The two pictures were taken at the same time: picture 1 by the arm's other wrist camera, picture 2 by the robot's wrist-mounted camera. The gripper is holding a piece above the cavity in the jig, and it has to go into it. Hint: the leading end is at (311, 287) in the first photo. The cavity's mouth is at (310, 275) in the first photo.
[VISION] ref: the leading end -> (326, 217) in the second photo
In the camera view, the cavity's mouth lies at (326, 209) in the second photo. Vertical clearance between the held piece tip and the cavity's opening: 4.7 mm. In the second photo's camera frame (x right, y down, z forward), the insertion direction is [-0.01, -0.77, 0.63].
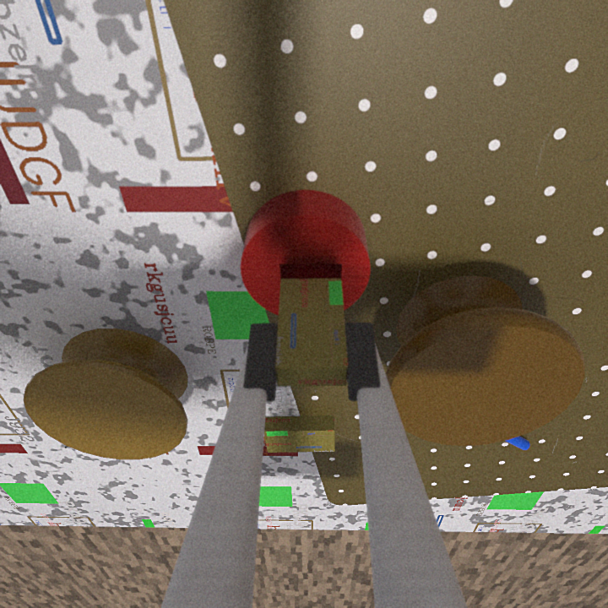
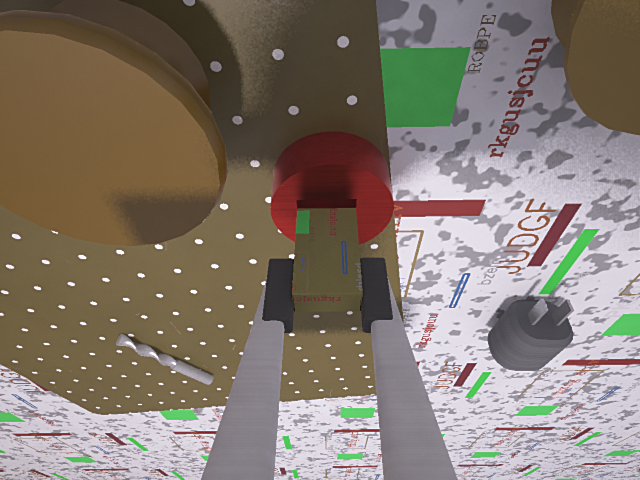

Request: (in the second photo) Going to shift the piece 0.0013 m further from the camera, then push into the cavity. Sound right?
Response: Not yet. Tilt the piece's back end 5.0° further from the camera, pivoting on its leading end. Then make that move, and push it straight in.
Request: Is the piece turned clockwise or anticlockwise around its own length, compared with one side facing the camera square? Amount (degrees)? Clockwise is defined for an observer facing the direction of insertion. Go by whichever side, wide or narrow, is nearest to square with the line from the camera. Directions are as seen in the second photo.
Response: 0.0°
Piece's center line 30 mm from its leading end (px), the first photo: (311, 361)
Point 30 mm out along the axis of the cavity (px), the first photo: (310, 340)
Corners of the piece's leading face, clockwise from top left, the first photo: (280, 278), (341, 277), (340, 297), (282, 297)
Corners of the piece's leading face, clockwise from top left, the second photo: (297, 207), (355, 207), (354, 226), (298, 226)
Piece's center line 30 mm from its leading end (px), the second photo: (327, 287)
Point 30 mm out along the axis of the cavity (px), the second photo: (328, 282)
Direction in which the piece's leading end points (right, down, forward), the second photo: [0.01, -0.72, 0.70]
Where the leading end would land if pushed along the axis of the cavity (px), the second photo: (326, 207)
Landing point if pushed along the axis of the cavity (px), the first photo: (311, 279)
